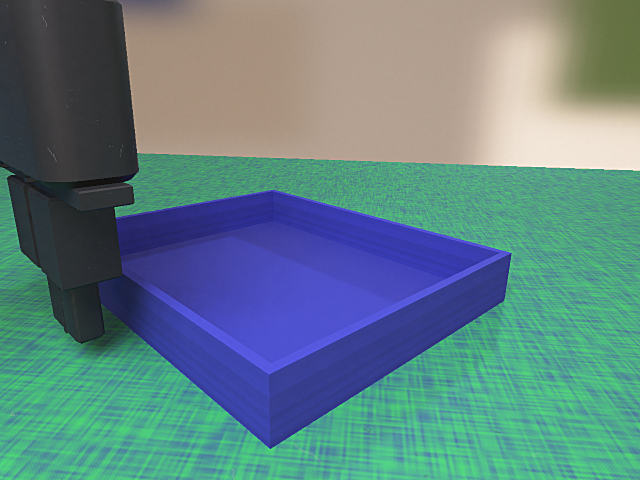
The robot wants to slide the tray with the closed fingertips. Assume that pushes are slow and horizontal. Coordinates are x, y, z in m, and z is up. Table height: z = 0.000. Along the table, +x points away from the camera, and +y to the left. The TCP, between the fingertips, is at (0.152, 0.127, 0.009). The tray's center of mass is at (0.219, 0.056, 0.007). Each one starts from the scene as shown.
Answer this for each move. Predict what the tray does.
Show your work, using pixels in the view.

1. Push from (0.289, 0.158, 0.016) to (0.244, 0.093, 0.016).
Center of mass: (272, 273)
Path: (130, 218) to (213, 241)
Looking along the push, its line passes 0.001 m right of the center of mass.
That leaves almost no lever to turn it.
Answer: It slides along with almost no turn.

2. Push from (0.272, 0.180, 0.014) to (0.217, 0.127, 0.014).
Center of mass: (272, 273)
Path: (85, 228) to (137, 260)
Looking along the push, its line passes 0.052 m right of the center of mass.
Pushing on the right turns it counterclockwise.
Answer: It slides, and turns counterclockwise by about 15° (seen from above).
